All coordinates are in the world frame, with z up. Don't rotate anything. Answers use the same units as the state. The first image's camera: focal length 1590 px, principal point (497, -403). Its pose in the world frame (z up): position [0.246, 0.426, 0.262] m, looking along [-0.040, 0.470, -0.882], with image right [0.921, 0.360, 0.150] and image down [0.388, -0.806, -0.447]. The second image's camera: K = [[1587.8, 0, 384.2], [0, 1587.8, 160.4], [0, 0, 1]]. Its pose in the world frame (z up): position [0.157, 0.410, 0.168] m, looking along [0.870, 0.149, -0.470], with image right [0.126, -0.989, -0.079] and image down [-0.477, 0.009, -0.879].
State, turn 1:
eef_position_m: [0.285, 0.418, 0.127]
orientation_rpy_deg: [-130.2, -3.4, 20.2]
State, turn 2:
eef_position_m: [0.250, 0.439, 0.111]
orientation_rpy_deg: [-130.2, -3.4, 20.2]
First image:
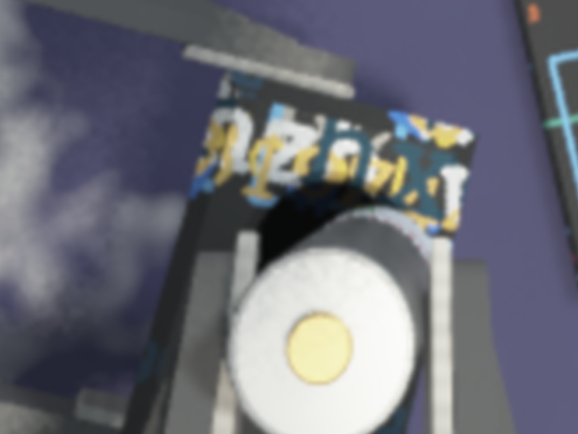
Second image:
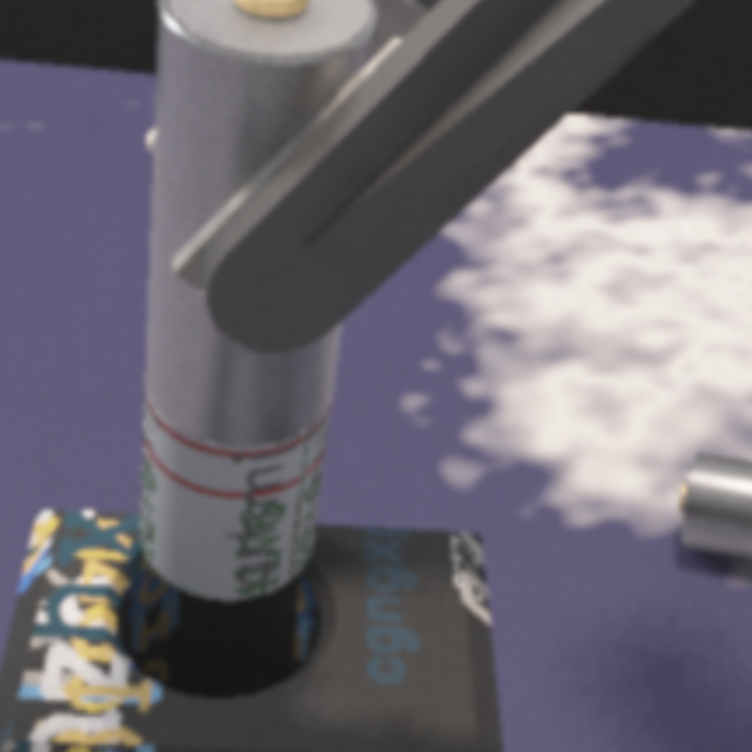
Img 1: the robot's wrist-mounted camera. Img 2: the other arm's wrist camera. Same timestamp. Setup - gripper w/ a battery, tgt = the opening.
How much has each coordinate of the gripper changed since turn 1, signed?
[-0.035, 0.021, -0.016]
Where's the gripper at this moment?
[0.250, 0.439, 0.111]
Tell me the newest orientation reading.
[-130.2, -3.4, 20.2]
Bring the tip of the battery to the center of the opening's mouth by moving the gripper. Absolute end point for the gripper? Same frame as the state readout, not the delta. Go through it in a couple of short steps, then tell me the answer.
Now at [0.250, 0.439, 0.111]
Move by [-0.005, 0.000, -0.003]
x: 0.250 - 0.005 = 0.245
y: 0.439 + 0.000 = 0.439
z: 0.111 - 0.003 = 0.108
So: [0.245, 0.439, 0.108]
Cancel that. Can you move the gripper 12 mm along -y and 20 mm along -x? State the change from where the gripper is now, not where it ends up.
[-0.020, -0.012, 0.000]
